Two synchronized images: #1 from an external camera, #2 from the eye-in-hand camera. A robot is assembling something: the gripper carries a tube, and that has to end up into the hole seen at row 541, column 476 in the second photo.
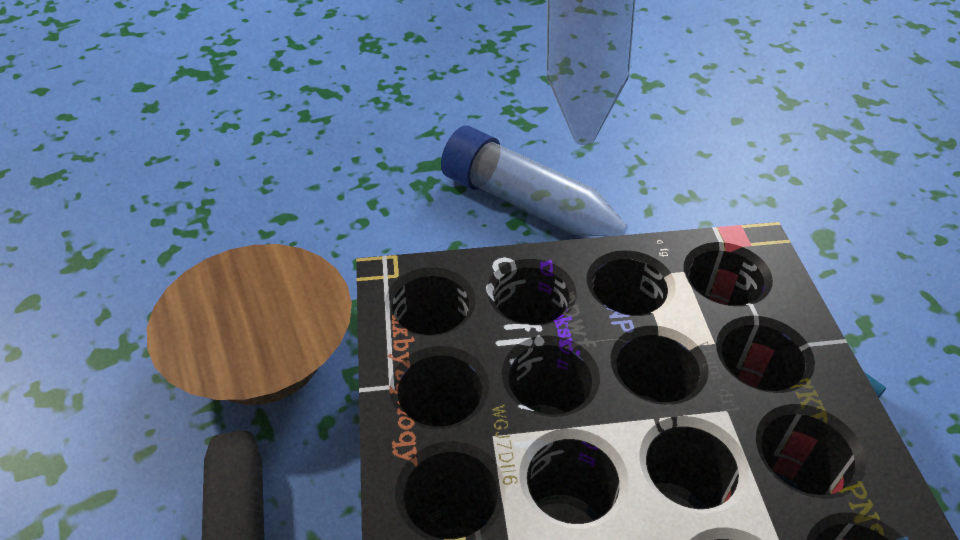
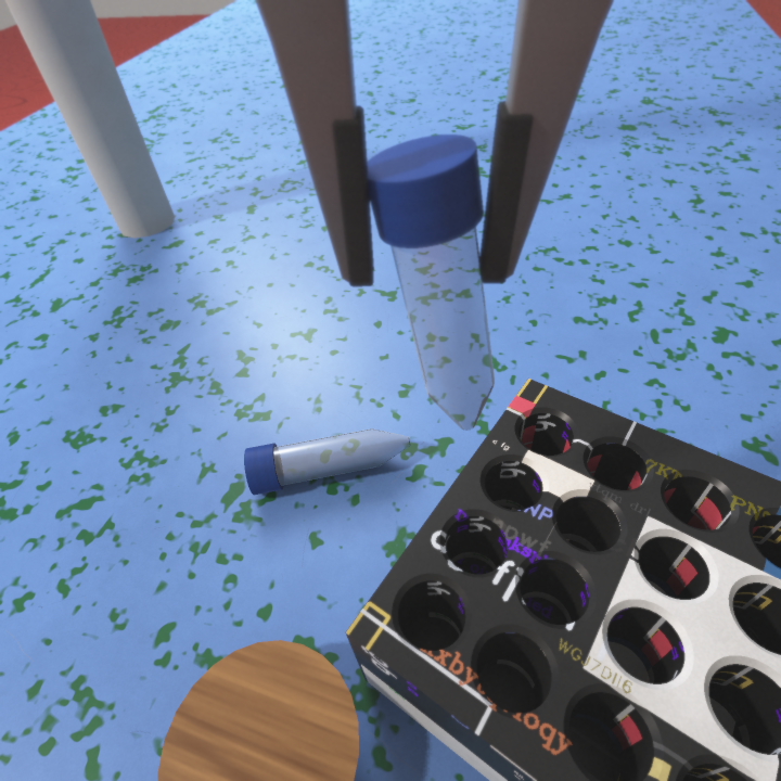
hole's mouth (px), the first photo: (531, 291)
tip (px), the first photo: (584, 140)
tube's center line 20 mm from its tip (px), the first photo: (588, 60)
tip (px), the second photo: (467, 424)
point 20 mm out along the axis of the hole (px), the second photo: (479, 510)
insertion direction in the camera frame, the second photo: [0.07, 0.67, 0.73]
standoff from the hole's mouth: 38.9 mm
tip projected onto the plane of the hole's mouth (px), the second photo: (463, 494)
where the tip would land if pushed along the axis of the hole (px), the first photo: (569, 253)
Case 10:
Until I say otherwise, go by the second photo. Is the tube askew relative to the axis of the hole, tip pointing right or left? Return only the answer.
right
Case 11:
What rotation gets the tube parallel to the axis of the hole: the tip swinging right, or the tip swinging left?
left
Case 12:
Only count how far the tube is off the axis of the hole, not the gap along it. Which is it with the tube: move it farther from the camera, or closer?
Move it closer to the camera, 16.8 mm.
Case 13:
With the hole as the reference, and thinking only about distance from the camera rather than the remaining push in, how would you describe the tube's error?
Further from the camera than the target
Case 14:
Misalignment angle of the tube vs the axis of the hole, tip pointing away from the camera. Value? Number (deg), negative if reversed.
-3.1
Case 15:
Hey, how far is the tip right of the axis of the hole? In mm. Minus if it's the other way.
-5.6
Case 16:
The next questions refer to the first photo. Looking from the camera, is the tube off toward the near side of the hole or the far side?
Far side
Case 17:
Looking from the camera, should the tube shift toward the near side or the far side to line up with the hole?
Near side
